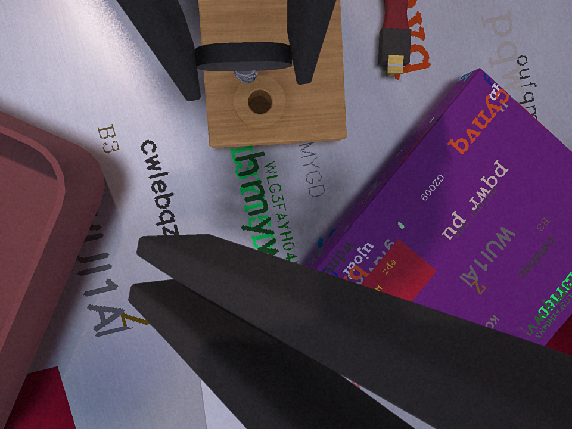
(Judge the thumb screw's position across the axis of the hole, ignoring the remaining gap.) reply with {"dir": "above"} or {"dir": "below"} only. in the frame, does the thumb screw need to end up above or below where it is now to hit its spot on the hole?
{"dir": "below"}
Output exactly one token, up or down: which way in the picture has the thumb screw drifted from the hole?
up
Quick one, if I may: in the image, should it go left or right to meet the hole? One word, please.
right
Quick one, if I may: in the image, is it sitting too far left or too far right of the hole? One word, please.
left
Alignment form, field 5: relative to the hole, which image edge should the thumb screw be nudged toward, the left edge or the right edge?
Right edge
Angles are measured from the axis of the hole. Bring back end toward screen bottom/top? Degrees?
Toward screen top, 4°
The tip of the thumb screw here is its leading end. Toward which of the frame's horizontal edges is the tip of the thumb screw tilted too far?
Toward the top edge
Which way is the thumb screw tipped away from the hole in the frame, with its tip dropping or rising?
rising
